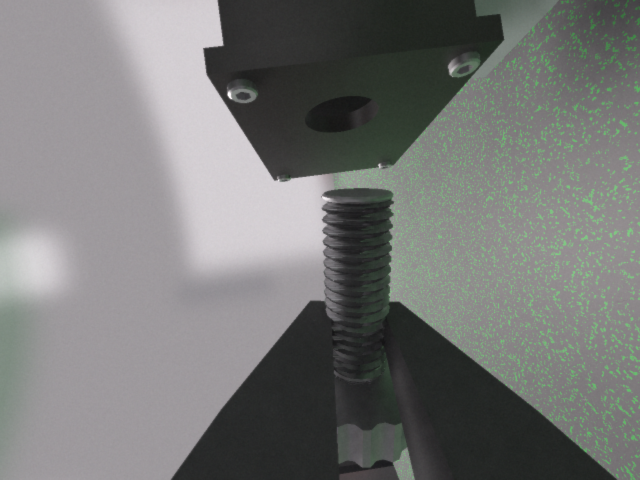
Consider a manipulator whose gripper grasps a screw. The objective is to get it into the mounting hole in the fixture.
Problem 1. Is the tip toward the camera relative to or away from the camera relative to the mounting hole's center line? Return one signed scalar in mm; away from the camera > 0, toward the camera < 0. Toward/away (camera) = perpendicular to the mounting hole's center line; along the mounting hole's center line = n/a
-3.7

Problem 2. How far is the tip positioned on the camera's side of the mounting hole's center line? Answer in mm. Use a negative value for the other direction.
+3.7

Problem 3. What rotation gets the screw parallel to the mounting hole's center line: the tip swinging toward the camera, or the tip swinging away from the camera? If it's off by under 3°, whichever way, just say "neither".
Away

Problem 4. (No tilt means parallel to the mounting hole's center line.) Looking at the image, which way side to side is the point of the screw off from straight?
Right

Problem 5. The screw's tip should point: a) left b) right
a

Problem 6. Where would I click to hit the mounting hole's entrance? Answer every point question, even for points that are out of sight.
[341, 116]

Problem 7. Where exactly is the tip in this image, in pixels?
[357, 192]

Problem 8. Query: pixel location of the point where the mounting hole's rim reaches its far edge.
[343, 131]

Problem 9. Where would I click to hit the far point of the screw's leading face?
[357, 188]

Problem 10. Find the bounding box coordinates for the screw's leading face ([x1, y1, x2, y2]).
[323, 188, 391, 197]

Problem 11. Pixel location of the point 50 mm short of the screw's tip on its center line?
[356, 347]

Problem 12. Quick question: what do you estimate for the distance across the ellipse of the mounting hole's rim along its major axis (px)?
75 px

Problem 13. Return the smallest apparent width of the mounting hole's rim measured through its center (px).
34 px

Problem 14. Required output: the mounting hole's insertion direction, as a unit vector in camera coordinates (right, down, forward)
[-0.14, -0.99, 0.02]

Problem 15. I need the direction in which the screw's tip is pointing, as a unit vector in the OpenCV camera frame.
[-0.03, -0.95, -0.30]

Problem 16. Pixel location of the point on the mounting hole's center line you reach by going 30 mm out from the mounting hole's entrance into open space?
[355, 220]

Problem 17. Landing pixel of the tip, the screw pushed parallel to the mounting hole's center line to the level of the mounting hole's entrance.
[345, 109]

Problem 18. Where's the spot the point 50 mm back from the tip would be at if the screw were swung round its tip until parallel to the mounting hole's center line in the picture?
[383, 377]
